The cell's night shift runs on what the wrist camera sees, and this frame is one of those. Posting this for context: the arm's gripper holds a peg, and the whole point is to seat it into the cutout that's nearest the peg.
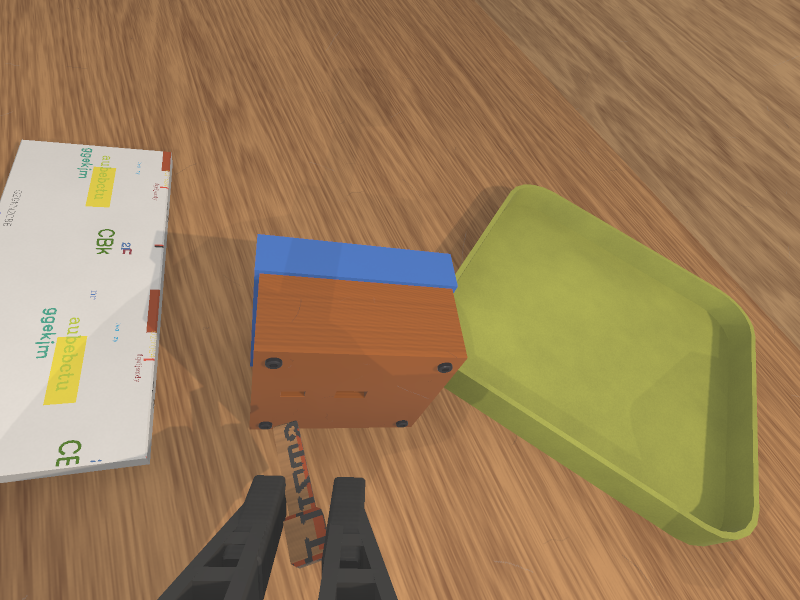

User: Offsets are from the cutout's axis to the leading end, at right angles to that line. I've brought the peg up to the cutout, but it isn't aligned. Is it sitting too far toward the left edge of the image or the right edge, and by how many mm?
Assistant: The left edge, 2 mm
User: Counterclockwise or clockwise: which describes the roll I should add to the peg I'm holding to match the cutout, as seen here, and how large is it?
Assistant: Clockwise, 12.5°.
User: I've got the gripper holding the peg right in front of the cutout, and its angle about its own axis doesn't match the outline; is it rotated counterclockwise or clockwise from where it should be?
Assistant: It's rotated 12.5° counterclockwise from where it should be.
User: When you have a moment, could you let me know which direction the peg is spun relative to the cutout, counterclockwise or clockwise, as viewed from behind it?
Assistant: Counterclockwise
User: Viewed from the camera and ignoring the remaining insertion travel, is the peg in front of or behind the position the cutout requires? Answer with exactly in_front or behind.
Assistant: in_front
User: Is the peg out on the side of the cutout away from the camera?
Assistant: No
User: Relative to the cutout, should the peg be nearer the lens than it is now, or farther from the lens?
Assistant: Farther
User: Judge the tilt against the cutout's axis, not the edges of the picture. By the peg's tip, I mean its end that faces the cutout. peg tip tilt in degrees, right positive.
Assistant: -12.2
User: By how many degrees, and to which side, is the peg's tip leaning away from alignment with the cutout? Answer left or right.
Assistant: 12.2 degrees, left
